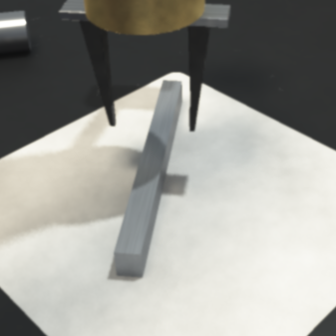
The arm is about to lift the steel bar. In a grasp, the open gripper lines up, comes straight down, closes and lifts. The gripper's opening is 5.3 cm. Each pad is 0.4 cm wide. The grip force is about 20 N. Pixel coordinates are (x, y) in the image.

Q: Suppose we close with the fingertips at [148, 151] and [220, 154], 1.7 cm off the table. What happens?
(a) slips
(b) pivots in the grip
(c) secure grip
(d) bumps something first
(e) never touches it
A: d
